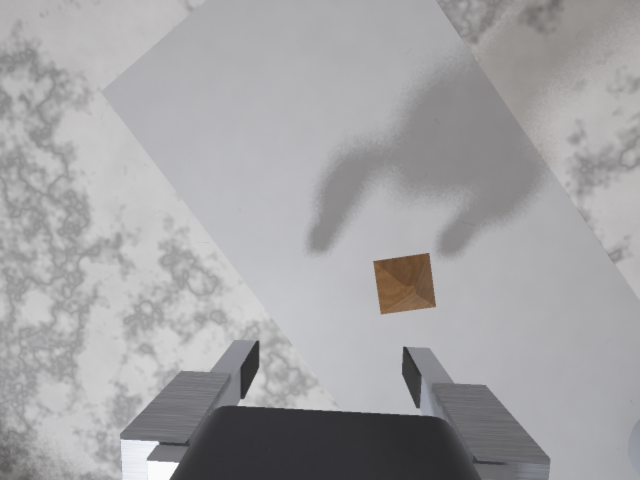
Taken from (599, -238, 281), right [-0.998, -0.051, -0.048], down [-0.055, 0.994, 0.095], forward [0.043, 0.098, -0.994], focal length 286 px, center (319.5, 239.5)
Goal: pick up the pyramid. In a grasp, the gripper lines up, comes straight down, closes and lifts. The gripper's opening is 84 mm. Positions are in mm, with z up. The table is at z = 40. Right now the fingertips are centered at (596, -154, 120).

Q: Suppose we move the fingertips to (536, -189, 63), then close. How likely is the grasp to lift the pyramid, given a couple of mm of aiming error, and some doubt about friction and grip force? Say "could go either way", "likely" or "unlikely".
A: unlikely

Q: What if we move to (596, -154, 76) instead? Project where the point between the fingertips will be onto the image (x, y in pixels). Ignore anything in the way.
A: (330, 327)

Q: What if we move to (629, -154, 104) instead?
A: (280, 340)

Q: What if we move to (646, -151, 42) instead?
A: (273, 311)

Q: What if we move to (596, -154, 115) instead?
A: (331, 351)

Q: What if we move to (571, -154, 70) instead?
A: (364, 326)

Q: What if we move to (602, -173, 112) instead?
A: (322, 320)

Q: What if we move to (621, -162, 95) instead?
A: (294, 324)
